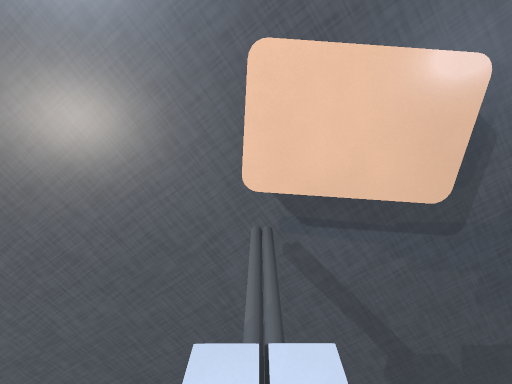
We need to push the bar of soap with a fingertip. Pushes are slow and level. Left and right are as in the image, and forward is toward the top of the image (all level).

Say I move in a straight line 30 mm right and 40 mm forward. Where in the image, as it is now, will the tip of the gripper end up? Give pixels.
(325, 160)

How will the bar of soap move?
It slides along with almost no turn.

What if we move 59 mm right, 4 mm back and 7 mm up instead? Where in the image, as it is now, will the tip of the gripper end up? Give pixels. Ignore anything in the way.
(379, 249)

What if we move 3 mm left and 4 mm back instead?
(255, 241)

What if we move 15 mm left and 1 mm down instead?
(233, 234)
